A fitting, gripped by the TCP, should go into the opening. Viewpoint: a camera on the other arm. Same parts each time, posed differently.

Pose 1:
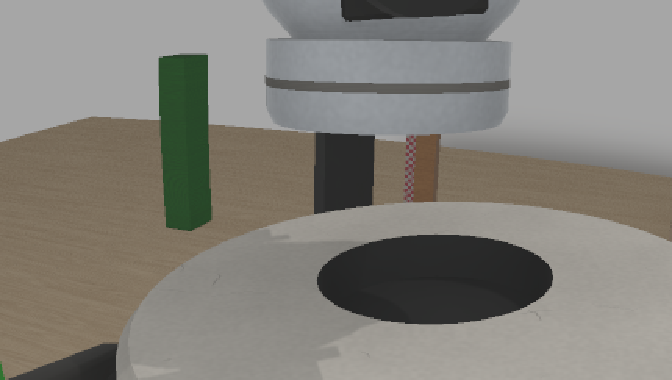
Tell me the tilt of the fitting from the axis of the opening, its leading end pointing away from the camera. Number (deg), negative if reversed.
-1

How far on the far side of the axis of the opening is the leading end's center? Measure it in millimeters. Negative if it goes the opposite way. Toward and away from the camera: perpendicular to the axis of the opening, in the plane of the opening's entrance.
2.2

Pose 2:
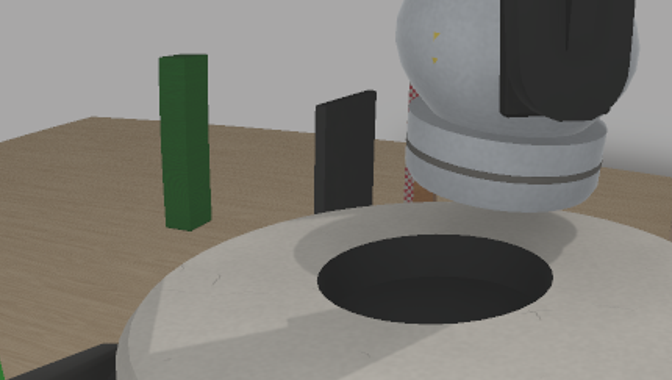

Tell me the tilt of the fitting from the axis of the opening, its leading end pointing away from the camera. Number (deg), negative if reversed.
7

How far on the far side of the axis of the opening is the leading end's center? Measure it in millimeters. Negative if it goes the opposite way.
20.4

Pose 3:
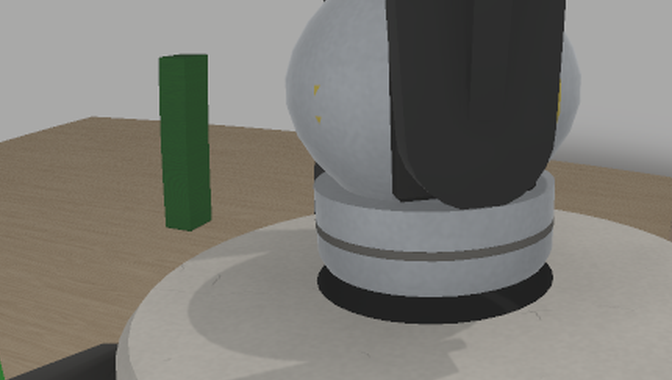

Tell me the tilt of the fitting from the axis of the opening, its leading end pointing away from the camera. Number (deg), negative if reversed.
0

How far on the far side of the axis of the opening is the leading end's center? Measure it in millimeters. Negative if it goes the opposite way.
0.3

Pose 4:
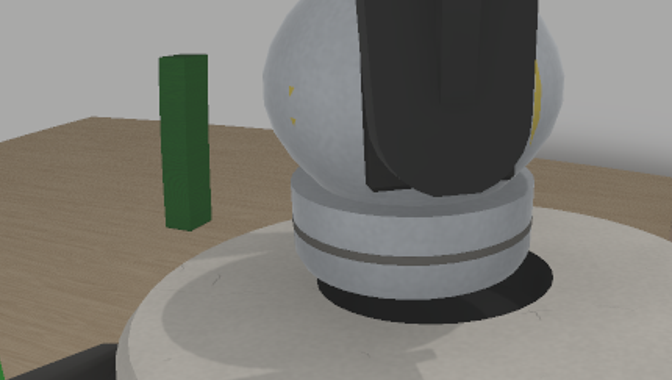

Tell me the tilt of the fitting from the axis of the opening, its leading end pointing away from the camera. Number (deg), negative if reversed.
4

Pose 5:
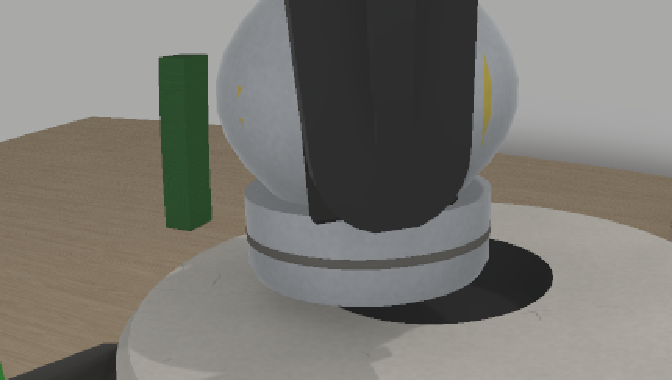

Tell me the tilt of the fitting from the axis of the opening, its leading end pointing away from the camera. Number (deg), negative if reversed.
-1

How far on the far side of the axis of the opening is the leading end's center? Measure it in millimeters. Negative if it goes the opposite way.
-2.1

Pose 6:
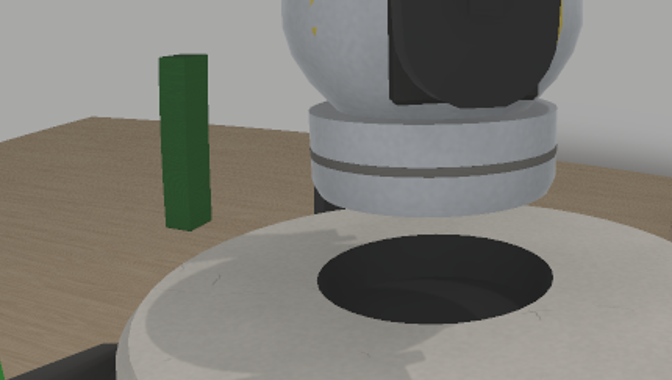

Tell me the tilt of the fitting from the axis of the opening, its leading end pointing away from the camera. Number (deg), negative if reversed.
0

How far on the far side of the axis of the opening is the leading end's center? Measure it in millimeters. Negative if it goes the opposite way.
0.0

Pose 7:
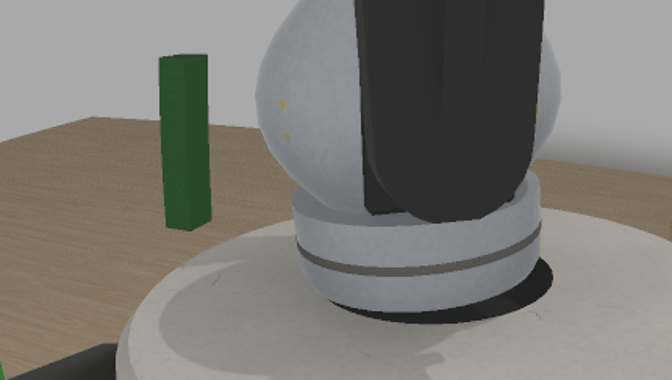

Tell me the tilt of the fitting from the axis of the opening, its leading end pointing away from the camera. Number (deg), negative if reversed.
1

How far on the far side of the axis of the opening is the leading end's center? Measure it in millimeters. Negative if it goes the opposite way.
-2.4
